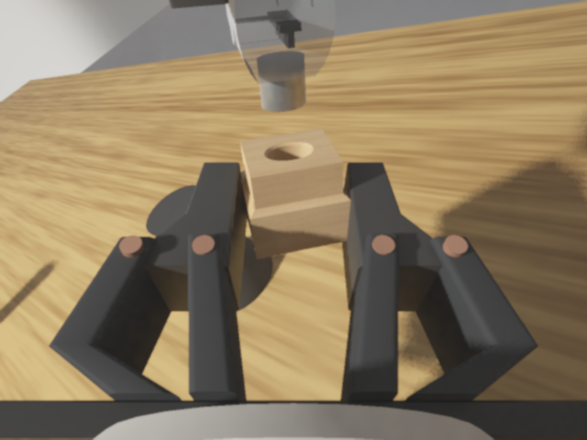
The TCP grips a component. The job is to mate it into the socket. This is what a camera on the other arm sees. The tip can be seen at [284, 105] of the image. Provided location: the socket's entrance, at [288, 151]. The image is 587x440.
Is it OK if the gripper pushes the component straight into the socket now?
Yes. It's lined up and straight, so push it straight in.
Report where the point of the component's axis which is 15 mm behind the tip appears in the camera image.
[278, 33]
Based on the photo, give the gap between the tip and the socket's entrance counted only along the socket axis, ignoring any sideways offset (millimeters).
11.3 mm
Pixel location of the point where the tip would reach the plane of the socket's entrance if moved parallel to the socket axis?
[287, 150]
